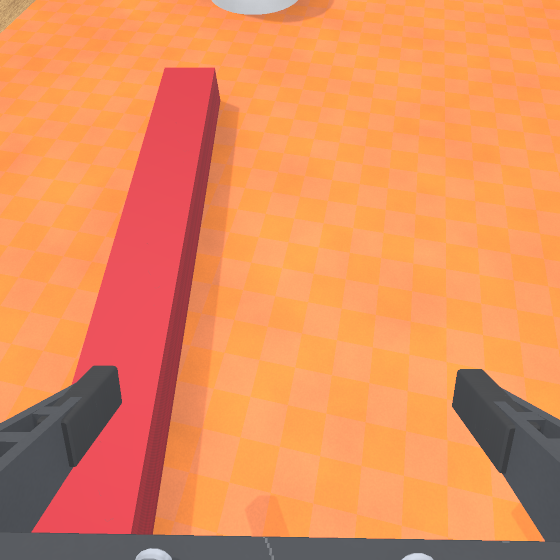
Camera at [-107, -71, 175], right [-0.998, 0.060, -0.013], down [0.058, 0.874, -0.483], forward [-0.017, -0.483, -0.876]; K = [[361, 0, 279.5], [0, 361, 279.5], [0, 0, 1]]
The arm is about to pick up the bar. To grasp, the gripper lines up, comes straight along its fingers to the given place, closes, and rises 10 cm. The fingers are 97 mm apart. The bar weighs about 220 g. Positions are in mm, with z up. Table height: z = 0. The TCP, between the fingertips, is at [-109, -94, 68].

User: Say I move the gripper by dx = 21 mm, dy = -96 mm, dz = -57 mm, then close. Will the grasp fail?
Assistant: Yes.

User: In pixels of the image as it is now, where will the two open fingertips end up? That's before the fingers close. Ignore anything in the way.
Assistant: [150, 236] and [324, 237]

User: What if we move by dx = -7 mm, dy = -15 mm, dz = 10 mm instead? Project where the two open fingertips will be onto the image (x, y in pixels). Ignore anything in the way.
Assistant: [138, 322] and [476, 325]

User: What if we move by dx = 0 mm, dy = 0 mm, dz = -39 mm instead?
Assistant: [160, 408] and [411, 410]

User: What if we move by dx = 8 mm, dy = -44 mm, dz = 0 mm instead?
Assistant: [116, 260] and [393, 261]

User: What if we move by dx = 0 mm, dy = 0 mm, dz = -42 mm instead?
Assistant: [162, 409] and [409, 411]
